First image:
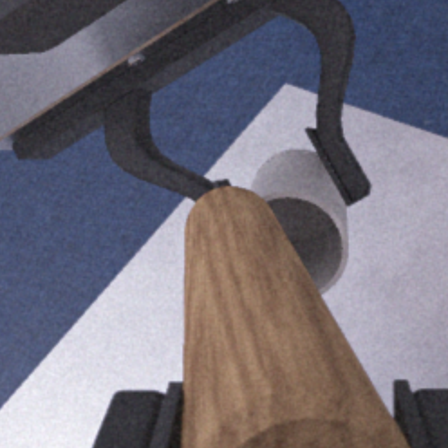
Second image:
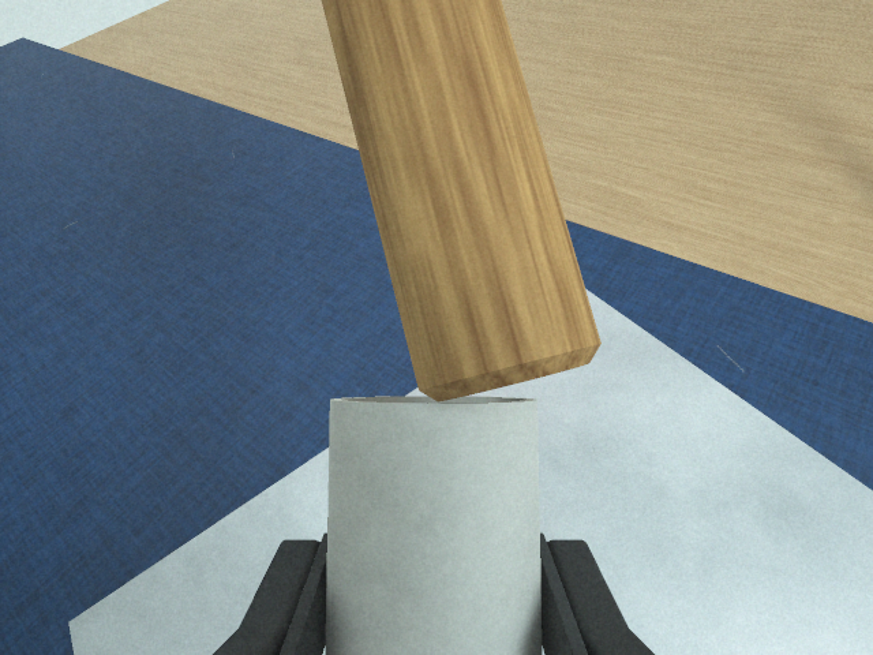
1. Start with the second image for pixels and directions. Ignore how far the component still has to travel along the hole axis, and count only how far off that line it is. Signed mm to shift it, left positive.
10.2 mm
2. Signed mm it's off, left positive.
-10.2 mm
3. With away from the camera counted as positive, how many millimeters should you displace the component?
11.2 mm
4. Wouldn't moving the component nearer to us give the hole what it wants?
No
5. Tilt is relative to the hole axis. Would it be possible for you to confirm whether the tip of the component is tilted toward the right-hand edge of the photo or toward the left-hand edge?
It is tilted toward the right-hand edge.
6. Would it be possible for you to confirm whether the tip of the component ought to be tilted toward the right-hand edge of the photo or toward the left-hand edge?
It ought to be tilted toward the left-hand edge.
